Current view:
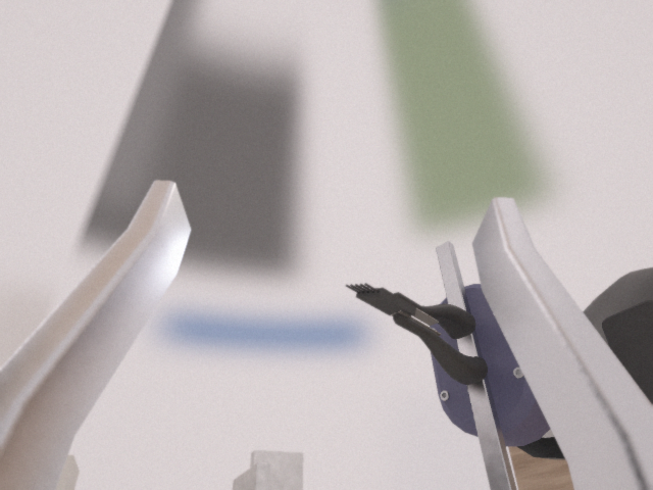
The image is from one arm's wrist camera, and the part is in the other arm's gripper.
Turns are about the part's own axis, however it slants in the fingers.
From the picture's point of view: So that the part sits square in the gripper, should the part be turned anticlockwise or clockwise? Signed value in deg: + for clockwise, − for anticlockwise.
-22

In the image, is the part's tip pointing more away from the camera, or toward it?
Toward

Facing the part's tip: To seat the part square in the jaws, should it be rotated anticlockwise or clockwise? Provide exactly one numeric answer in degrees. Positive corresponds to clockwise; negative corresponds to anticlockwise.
-22

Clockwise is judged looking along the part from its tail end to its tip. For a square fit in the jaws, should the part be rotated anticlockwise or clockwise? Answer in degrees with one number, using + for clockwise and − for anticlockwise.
22

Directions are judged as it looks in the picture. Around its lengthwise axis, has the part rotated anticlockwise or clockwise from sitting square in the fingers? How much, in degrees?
Clockwise, 22°
